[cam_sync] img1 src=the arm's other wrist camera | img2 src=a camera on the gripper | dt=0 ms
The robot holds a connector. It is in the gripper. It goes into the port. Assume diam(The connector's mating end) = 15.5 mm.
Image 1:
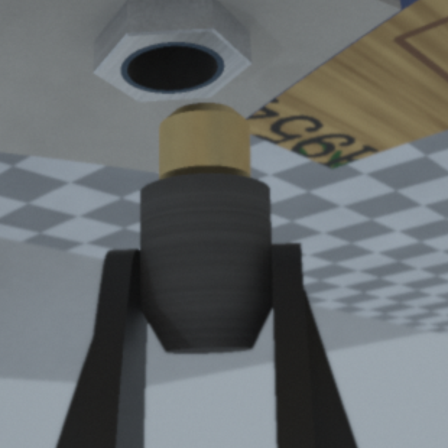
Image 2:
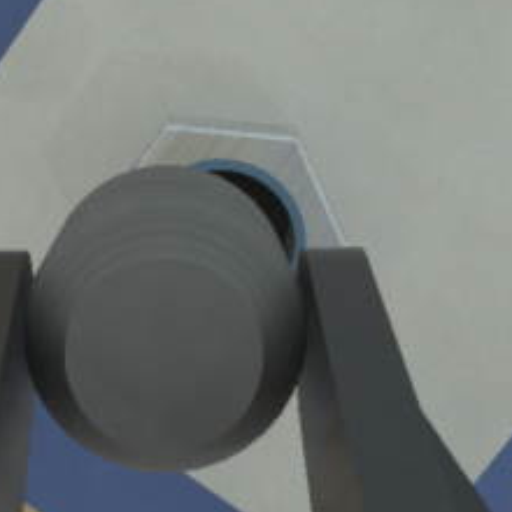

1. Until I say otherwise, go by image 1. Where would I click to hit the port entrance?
[172, 69]

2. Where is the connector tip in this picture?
[204, 114]

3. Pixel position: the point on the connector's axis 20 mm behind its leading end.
[205, 227]

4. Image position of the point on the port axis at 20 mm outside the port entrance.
[175, 173]

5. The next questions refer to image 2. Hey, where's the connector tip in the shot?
[167, 257]

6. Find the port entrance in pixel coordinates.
[221, 241]

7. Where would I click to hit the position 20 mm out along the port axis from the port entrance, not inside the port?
[217, 295]

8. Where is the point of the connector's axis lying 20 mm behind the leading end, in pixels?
[166, 297]

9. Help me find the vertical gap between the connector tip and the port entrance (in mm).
9

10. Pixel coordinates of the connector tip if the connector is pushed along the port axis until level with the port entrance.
[172, 234]

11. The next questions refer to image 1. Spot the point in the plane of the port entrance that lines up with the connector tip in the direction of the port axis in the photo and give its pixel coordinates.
[202, 68]

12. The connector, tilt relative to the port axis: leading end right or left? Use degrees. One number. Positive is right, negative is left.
2

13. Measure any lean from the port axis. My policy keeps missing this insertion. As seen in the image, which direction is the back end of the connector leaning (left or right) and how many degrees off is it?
Left, 2 degrees

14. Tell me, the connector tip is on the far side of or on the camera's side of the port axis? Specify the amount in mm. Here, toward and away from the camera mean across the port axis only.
0 mm

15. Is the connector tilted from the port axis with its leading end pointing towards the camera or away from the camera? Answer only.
Towards

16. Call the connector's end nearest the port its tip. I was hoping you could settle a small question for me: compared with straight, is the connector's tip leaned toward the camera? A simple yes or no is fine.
Yes
